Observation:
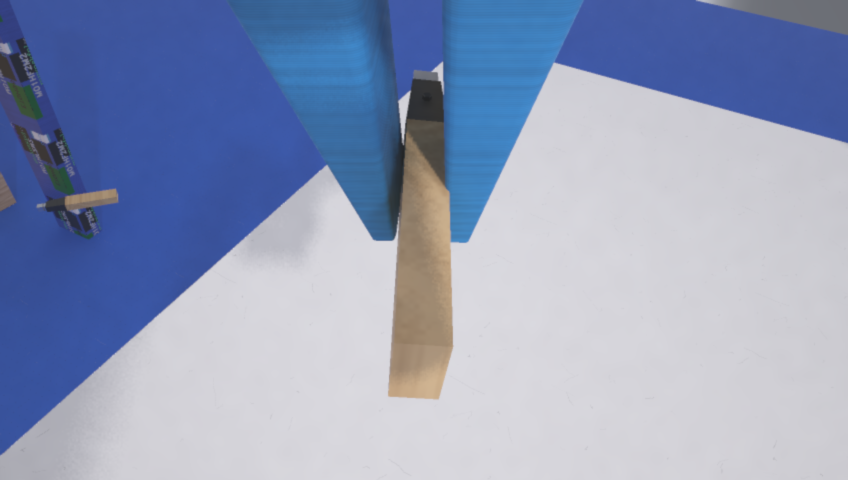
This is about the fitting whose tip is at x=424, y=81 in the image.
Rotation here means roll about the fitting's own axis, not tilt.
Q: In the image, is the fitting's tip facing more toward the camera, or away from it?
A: away

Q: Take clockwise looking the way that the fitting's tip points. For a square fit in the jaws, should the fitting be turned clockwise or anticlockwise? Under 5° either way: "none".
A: anticlockwise
